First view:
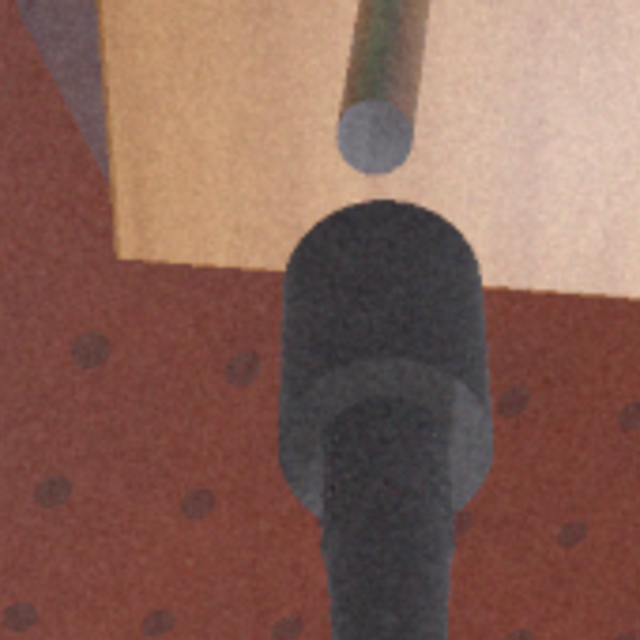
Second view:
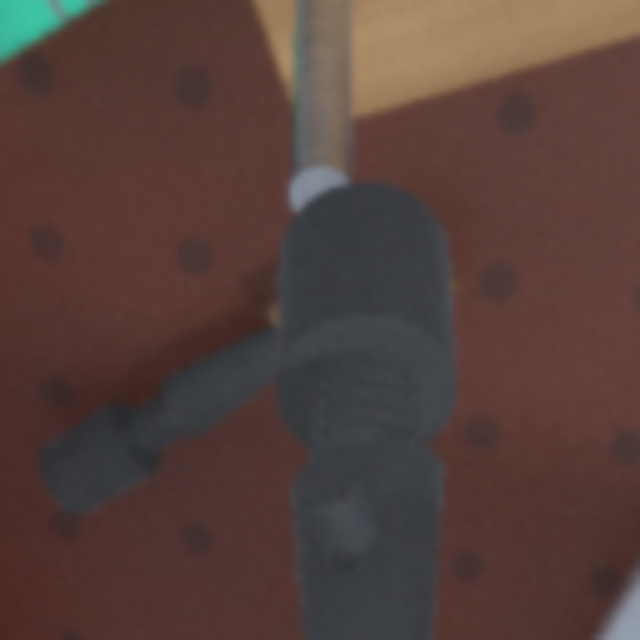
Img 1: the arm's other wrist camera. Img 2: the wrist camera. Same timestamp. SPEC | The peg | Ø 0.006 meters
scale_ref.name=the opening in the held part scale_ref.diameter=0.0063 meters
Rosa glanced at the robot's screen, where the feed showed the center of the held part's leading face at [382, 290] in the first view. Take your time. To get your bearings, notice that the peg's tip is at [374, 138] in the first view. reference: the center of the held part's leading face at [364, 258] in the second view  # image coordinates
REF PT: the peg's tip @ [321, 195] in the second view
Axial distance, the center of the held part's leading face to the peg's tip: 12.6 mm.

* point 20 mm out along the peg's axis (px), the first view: [352, 287]
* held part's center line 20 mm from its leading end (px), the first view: [386, 466]
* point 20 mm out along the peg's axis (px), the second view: [319, 345]
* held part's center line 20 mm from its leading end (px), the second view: [366, 406]
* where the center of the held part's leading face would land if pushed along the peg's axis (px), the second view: [363, 165]
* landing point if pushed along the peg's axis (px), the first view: [394, 198]
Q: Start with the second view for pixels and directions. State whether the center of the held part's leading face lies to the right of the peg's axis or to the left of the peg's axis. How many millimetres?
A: 4.0 mm right
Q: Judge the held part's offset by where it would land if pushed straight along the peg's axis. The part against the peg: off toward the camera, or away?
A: toward the camera
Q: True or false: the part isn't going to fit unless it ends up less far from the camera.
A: False
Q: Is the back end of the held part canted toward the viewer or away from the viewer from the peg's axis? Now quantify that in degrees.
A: 5° toward
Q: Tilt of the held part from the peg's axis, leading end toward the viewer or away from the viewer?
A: away
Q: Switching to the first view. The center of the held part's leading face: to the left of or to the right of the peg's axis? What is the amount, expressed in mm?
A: 2.2 mm right
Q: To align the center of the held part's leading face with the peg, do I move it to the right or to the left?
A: left
